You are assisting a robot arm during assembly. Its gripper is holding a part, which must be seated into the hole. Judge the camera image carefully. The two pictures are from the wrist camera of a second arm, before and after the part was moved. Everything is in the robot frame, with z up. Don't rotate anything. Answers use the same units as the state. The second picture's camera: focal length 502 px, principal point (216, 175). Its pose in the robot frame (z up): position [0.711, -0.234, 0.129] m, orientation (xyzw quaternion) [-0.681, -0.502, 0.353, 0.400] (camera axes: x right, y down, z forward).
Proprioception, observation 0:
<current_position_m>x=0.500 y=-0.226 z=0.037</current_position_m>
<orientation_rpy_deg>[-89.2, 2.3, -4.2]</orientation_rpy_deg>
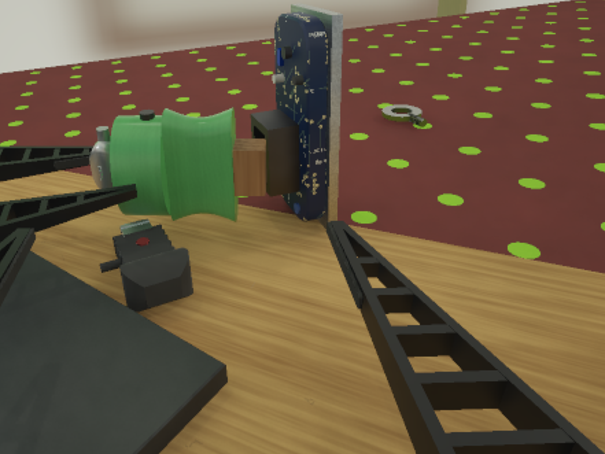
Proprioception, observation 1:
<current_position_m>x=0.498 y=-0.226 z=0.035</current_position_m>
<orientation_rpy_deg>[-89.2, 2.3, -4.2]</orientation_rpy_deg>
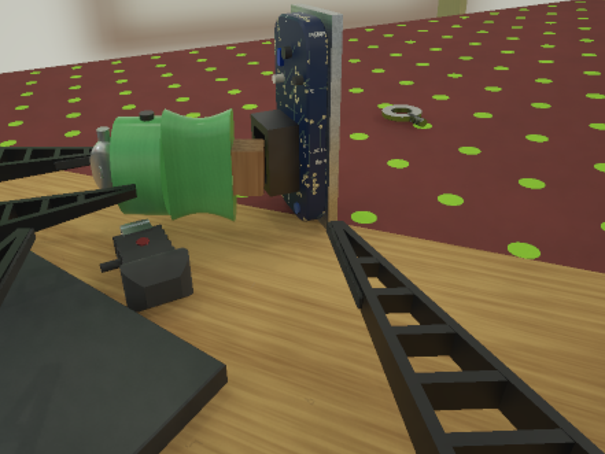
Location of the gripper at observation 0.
x=0.500 y=-0.226 z=0.037
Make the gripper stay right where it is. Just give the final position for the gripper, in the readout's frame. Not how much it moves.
x=0.498 y=-0.226 z=0.035
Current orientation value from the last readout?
[-89.2, 2.3, -4.2]
